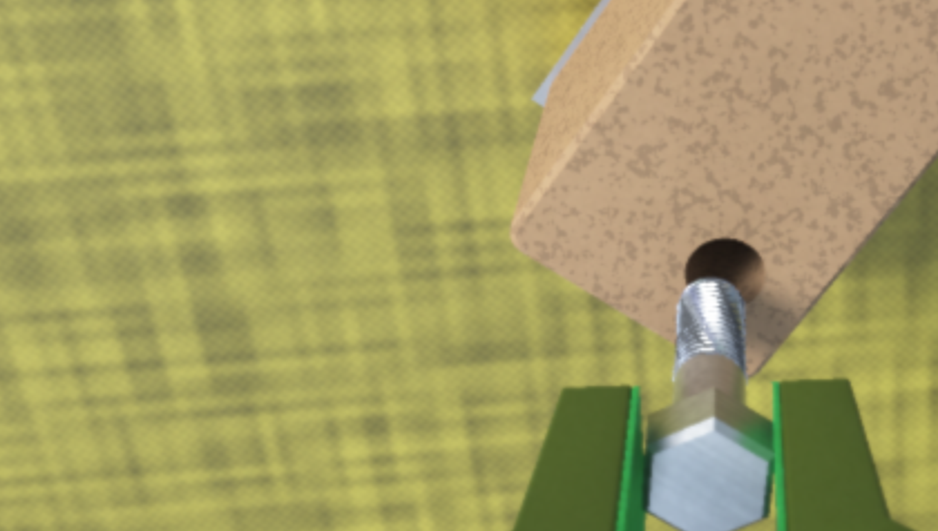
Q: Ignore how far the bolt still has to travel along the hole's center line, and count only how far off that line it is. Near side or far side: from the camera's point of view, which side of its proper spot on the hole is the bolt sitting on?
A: Far side

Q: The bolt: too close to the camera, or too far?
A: Too far

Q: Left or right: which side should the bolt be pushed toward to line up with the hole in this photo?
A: right

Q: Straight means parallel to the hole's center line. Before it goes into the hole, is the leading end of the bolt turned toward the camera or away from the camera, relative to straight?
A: away

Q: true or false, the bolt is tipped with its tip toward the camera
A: false

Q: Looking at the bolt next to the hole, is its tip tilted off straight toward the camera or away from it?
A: Its tip is tilted off away from the camera.
